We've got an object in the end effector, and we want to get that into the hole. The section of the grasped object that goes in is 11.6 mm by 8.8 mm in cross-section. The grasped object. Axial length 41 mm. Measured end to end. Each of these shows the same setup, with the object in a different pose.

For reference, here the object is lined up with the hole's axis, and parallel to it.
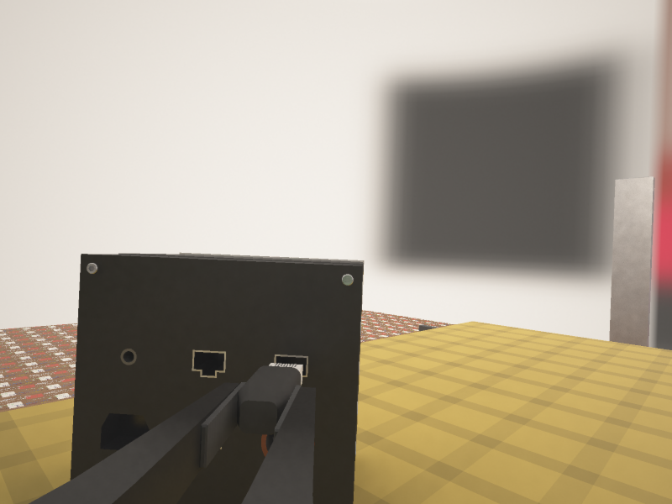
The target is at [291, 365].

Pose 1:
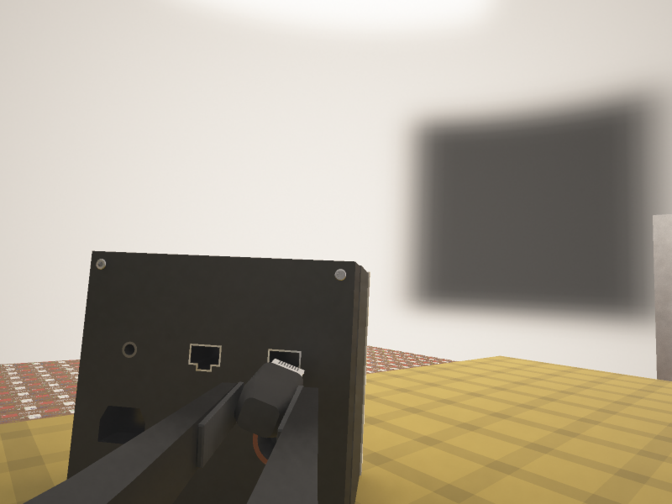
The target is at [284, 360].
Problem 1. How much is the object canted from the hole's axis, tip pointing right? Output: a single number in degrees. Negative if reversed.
-3.9
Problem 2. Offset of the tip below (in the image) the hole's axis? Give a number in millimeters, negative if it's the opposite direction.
2.8
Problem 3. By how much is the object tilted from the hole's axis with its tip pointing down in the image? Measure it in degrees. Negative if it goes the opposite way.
-5.5
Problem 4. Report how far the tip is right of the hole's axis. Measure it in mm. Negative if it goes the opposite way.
3.4

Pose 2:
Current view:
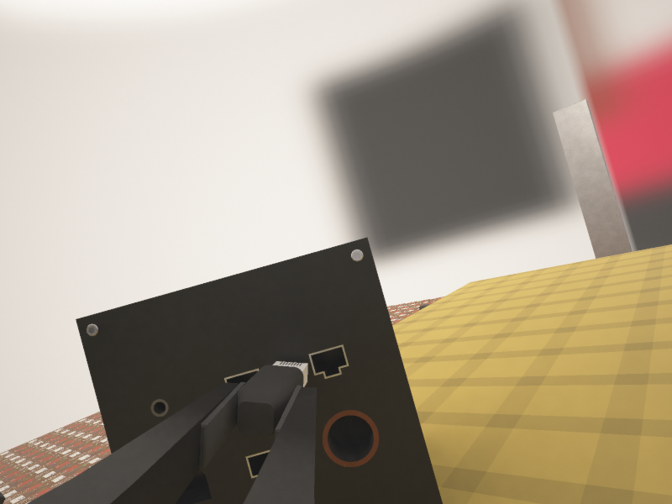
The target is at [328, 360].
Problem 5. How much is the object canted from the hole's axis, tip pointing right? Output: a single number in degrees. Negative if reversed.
6.5
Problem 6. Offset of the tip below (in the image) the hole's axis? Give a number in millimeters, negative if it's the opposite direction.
3.5
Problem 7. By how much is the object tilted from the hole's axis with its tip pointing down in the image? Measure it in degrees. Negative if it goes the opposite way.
-2.0
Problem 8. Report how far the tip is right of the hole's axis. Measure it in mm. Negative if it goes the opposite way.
-13.2

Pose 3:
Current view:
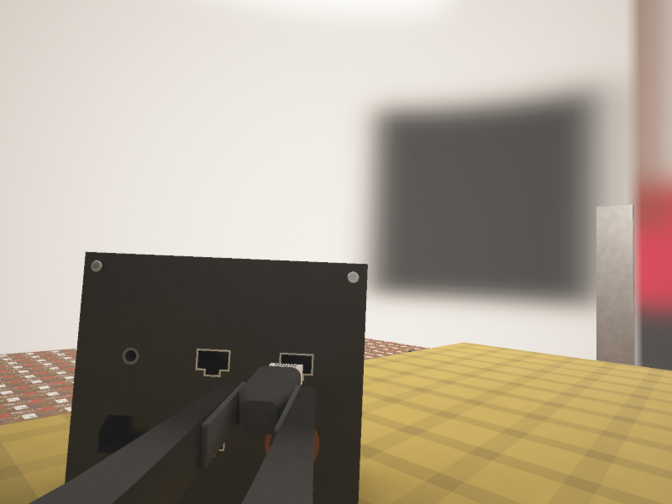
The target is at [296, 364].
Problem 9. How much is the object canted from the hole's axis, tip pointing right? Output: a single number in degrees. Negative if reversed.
1.7
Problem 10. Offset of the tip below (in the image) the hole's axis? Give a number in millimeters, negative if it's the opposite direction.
1.4
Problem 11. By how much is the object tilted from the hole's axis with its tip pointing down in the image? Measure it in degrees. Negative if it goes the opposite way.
-3.6
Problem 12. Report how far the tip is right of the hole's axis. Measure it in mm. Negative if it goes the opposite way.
-2.4

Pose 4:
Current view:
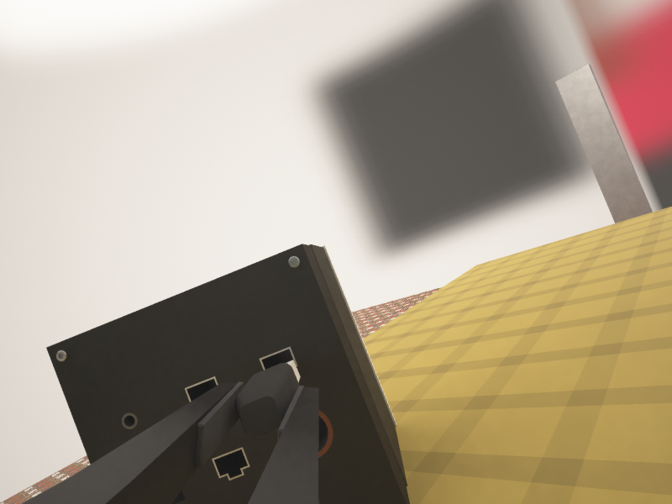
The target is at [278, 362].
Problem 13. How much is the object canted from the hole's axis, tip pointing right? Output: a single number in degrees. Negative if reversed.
-3.1
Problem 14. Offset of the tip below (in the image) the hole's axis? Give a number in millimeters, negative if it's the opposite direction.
1.3
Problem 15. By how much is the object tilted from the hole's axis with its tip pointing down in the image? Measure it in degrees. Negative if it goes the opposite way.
1.3
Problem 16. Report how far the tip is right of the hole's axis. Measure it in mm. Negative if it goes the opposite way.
3.6

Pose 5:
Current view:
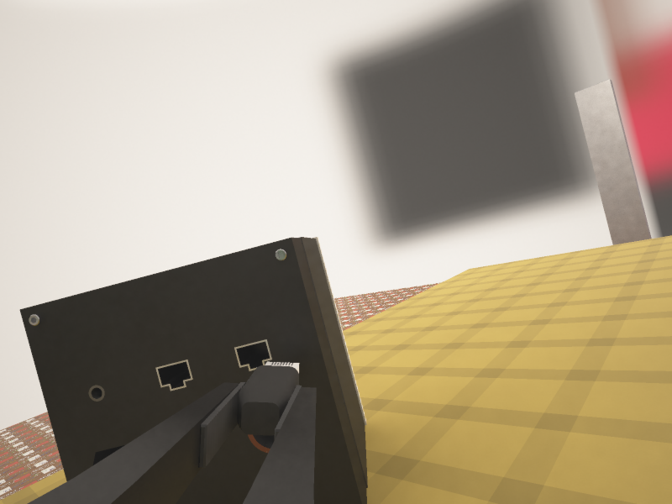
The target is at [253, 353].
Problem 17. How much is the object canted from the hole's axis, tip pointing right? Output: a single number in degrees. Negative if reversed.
-2.1
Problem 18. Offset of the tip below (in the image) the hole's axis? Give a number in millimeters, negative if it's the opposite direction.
3.8
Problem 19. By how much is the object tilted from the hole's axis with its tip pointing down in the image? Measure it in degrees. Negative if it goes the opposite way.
0.8
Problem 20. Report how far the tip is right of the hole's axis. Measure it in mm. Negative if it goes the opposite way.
13.2

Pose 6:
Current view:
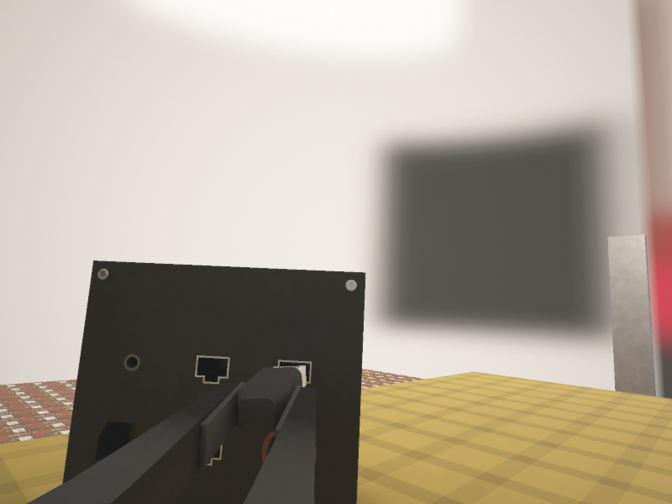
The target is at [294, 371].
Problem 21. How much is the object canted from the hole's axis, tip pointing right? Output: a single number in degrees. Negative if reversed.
2.8
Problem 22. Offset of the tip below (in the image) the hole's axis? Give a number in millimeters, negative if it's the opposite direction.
0.0
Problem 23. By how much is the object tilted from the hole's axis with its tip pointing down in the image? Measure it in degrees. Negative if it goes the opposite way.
-6.1
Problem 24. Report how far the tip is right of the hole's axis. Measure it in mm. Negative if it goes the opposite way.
0.0

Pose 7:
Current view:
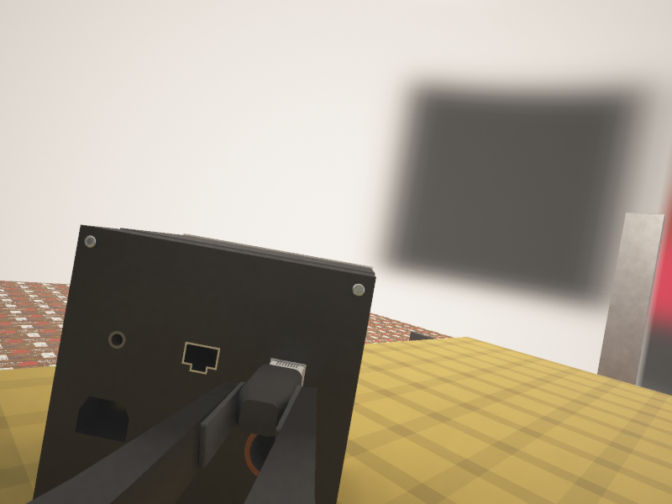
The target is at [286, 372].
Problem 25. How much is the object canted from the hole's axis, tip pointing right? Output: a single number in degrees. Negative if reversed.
0.0
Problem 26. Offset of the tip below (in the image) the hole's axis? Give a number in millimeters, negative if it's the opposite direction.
-0.1
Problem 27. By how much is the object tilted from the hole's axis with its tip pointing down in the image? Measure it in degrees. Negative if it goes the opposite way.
-0.2
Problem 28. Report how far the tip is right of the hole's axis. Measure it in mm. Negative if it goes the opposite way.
0.0
